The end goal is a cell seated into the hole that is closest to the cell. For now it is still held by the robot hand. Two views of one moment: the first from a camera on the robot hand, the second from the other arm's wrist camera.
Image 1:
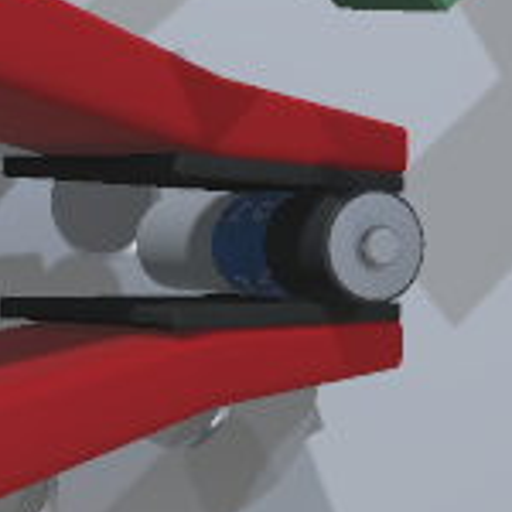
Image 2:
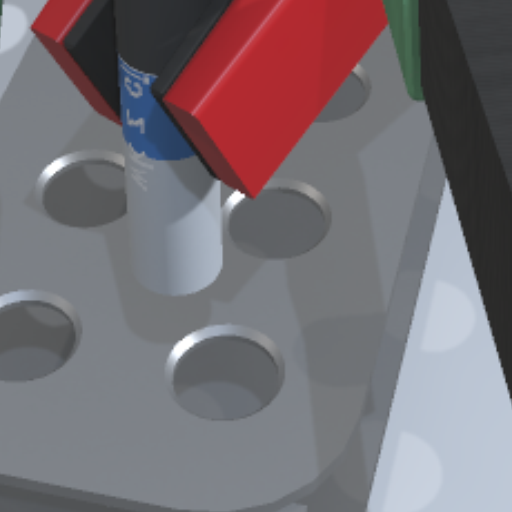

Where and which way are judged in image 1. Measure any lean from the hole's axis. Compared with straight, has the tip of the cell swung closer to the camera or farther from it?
farther

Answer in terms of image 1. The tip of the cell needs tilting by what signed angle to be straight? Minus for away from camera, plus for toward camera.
+3°

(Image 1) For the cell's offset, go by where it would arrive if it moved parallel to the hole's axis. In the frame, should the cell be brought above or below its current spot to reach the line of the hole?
Above

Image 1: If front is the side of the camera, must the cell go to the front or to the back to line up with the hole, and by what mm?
To the front, 1.5 mm.

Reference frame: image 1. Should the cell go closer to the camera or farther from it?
Closer
